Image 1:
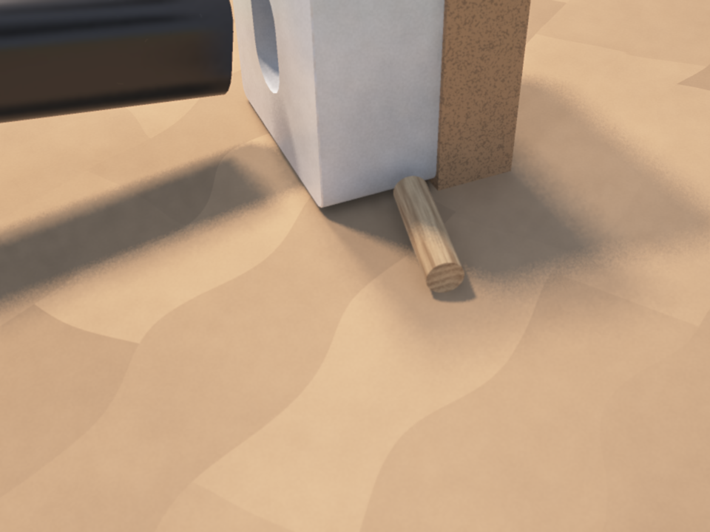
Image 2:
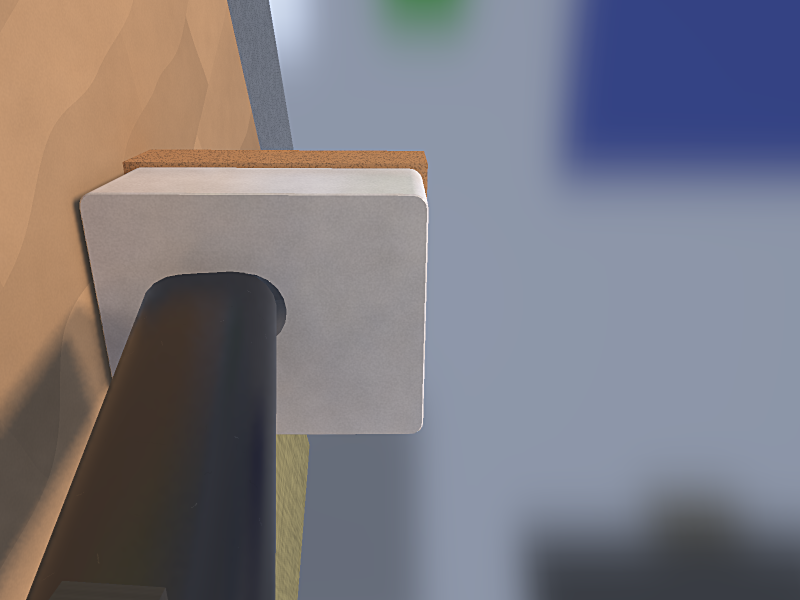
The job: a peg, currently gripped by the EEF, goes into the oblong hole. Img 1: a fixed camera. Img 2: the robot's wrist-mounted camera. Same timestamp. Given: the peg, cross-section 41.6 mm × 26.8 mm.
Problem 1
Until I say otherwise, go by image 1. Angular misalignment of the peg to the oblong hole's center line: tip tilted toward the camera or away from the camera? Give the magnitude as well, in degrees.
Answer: Away, 10°

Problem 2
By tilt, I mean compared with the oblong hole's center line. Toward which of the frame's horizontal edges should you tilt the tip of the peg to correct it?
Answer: Toward the top edge

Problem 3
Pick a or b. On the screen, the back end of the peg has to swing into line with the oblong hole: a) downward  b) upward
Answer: a

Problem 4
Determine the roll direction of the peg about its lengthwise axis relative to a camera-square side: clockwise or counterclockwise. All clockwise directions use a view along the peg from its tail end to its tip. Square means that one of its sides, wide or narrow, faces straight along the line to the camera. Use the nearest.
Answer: Clockwise

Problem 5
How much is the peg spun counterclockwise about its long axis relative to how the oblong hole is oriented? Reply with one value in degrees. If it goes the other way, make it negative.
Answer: 0

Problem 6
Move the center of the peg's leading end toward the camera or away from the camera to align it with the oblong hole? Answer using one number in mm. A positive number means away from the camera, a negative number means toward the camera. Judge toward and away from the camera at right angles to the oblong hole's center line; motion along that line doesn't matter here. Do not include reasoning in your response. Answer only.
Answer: -6

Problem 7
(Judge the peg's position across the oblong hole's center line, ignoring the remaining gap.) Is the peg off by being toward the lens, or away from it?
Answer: Away from the lens, 6 mm.
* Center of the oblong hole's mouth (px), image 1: [264, 36]
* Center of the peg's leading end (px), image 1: [217, 37]
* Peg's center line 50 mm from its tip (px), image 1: [75, 51]
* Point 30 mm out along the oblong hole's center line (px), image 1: [182, 52]
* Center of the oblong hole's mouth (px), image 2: [225, 310]
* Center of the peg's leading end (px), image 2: [210, 310]
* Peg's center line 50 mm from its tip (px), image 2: [191, 408]
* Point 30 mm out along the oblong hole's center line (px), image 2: [201, 349]
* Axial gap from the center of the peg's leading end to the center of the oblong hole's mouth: 15 mm
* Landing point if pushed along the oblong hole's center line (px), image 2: [222, 292]
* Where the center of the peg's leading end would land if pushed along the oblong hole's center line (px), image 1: [259, 29]

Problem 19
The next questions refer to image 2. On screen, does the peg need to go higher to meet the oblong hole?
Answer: No
